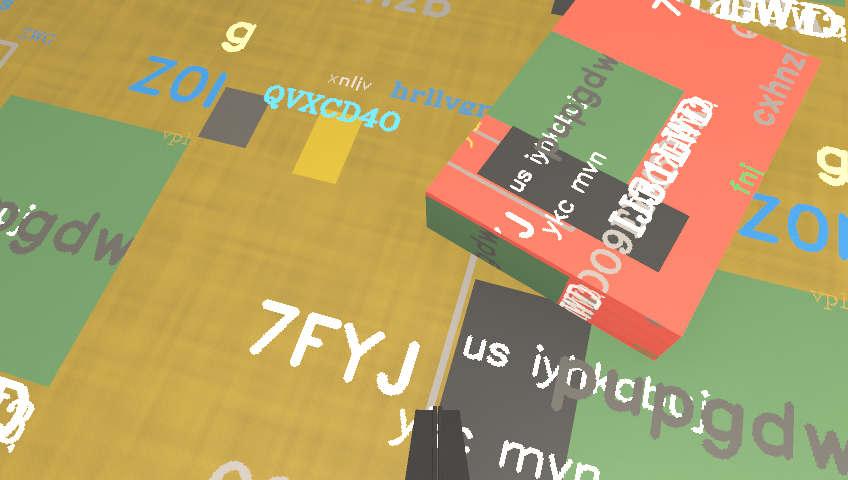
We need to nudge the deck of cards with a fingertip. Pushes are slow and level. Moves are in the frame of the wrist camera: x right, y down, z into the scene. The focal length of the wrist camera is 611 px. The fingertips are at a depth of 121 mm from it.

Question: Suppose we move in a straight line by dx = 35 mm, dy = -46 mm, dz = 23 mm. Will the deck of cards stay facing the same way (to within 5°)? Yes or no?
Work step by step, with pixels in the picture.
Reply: The push goes from [437, 427] to [584, 203].
In the picture, it goes mostly up.
The center of mass is at [624, 143].
The push's line passes through the center of mass.
Pushing up, through the center of mass, slides it with almost no turn.
Answer: Yes

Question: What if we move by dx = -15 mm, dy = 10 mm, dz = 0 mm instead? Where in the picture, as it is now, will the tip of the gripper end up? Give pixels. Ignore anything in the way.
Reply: [360, 479]
